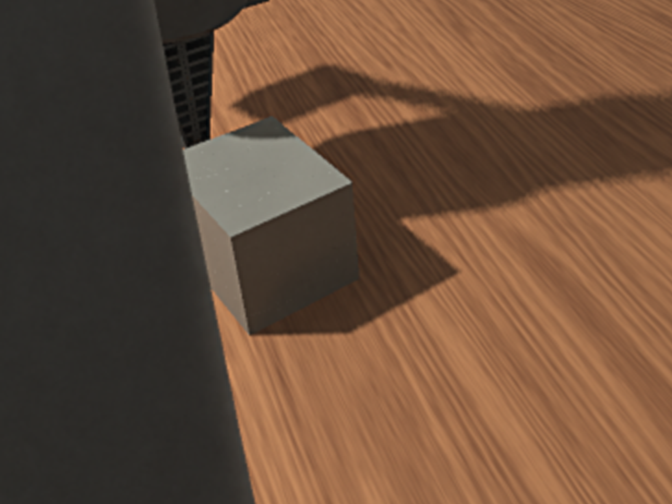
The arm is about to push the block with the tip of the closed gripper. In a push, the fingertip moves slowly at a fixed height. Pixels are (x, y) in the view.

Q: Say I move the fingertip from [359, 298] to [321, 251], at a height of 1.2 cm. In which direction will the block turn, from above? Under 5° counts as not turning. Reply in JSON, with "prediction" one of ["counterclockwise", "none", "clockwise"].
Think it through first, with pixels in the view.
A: In the view, it goes mostly up.
The center of mass is at [261, 220]. Projected to the push's height, it's at [265, 247].
The push's line passes right of the center of mass.
Pushing up, right of the center of mass, turns it counterclockwise.
Answer: {"prediction": "counterclockwise"}
